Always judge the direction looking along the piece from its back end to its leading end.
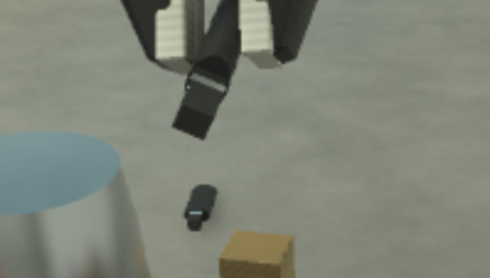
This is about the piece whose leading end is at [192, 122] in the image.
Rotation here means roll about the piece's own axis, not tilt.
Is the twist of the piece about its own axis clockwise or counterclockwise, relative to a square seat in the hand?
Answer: Counterclockwise
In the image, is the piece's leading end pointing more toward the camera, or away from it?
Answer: Toward
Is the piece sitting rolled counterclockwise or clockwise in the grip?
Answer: Counterclockwise
